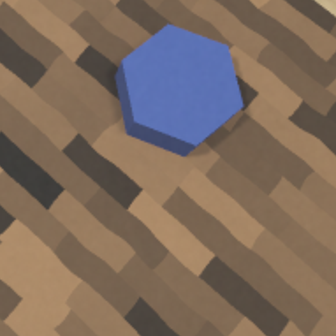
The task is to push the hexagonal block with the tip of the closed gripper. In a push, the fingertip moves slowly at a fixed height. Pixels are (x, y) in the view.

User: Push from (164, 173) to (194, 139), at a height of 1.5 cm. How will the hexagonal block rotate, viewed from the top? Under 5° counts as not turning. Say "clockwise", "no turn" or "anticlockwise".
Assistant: anticlockwise
